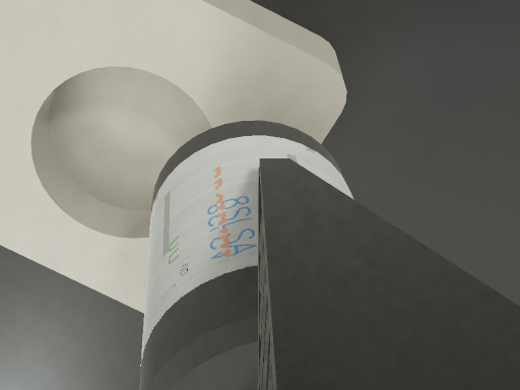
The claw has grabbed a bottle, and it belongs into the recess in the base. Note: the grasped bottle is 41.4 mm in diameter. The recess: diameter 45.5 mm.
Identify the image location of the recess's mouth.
(123, 157)

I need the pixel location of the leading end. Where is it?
(248, 201)

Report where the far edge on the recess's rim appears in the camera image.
(106, 234)

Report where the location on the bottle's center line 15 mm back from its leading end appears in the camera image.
(255, 245)

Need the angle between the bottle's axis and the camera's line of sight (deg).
35°

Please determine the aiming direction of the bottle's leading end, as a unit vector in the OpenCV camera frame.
[-0.01, -0.41, 0.91]

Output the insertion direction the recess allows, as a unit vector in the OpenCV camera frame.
[0.13, -0.37, 0.92]

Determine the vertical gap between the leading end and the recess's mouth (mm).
12 mm

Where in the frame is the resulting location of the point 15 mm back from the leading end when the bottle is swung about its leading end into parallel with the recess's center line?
(245, 242)

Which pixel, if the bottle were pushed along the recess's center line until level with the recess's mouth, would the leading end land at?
(250, 174)

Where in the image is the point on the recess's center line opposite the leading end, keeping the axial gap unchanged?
(111, 182)

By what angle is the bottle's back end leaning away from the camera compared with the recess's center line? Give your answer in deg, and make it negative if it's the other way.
1

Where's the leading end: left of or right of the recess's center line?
Right

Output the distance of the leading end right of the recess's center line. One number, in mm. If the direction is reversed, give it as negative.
30

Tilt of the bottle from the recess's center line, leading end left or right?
Left

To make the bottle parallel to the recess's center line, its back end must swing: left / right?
Left

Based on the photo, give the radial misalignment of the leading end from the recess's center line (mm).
30 mm
